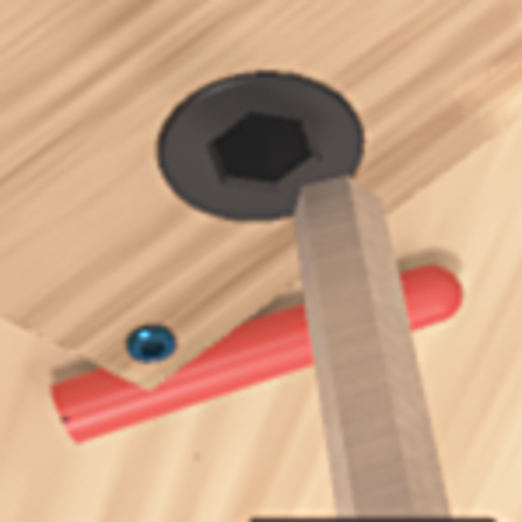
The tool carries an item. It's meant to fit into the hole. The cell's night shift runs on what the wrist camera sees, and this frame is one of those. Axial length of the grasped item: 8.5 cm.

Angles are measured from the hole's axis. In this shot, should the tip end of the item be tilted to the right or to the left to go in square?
It should be tilted to the left.

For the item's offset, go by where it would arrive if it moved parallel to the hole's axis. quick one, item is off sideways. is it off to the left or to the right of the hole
to the right

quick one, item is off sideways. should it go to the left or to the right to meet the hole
to the left

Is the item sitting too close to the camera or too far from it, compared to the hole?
Too far

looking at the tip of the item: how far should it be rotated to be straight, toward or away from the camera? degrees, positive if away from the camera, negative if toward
-9°
